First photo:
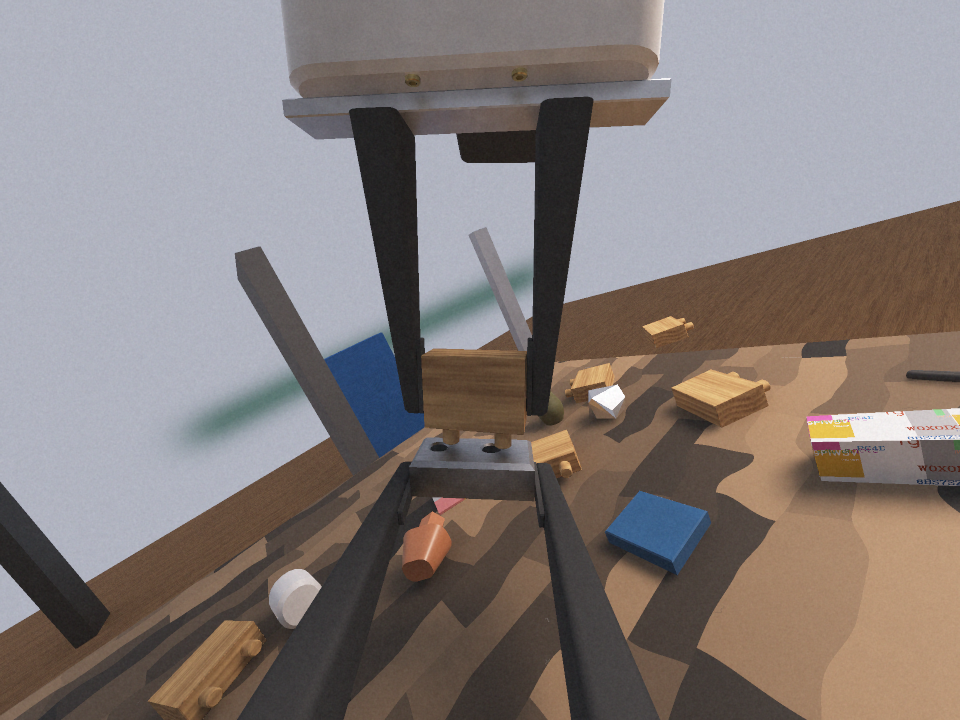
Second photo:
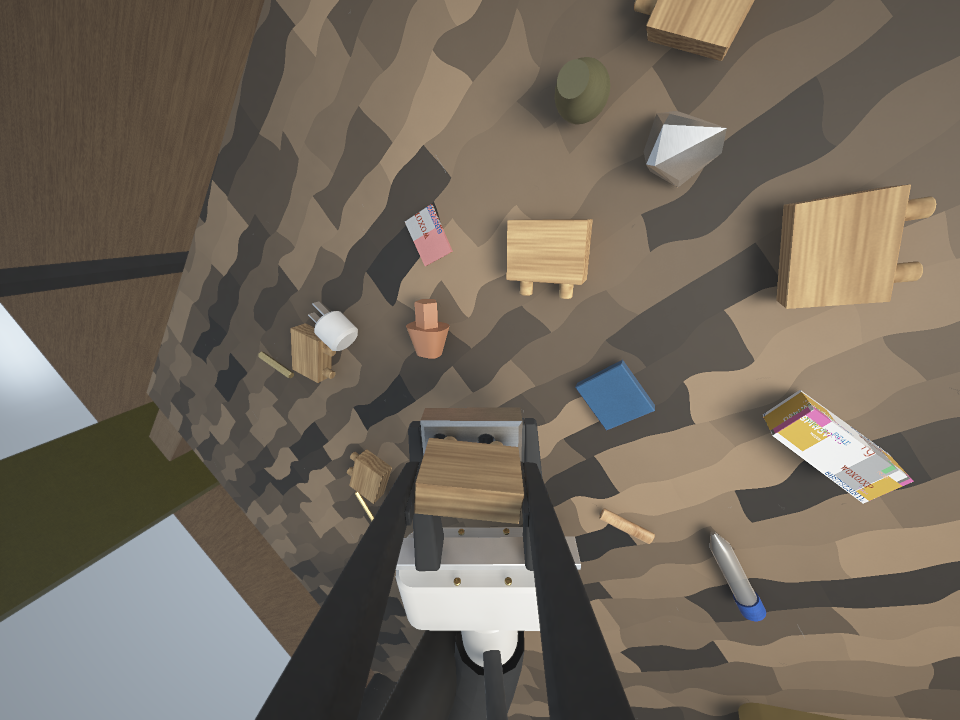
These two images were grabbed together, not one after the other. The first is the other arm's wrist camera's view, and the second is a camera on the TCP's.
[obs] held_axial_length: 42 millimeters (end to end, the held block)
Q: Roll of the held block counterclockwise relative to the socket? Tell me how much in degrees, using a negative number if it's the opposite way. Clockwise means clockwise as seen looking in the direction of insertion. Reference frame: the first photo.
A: -7
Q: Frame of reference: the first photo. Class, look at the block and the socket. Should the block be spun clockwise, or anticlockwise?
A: anticlockwise
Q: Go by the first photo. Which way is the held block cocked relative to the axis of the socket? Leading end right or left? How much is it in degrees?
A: 0°
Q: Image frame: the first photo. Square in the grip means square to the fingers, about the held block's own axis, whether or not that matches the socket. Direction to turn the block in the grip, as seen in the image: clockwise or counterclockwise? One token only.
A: counterclockwise
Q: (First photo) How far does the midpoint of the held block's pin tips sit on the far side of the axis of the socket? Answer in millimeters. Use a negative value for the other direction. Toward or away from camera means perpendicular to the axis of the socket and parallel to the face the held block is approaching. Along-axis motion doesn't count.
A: -0.9
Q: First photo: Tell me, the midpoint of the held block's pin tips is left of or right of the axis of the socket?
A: Right
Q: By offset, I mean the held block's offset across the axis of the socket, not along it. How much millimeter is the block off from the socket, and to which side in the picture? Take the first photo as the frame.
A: 5.4 mm to the right
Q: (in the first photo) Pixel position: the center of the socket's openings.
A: x=464, y=447
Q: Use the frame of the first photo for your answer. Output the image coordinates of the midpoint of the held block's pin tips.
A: x=476, y=443
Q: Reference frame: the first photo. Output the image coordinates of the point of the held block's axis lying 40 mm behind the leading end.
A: x=475, y=357
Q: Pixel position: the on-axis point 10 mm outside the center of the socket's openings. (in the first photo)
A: x=464, y=426
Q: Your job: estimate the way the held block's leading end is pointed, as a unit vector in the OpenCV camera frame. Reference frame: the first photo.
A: [0.01, 0.98, 0.22]
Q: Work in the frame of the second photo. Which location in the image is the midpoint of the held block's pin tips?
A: x=473, y=444
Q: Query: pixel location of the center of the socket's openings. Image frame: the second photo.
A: x=462, y=441
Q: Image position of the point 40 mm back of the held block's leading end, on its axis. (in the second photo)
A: x=468, y=500
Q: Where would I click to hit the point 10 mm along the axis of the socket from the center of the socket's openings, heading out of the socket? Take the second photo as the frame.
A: x=461, y=453
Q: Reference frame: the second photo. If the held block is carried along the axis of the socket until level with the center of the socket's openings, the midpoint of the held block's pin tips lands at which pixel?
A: x=473, y=442
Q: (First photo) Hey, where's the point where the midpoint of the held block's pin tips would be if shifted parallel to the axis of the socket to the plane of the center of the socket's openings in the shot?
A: x=476, y=447
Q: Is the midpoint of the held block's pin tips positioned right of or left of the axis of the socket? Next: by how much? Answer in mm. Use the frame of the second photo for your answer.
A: Right, 5.5 mm
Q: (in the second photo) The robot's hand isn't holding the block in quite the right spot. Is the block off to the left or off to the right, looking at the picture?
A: It's off to the right.
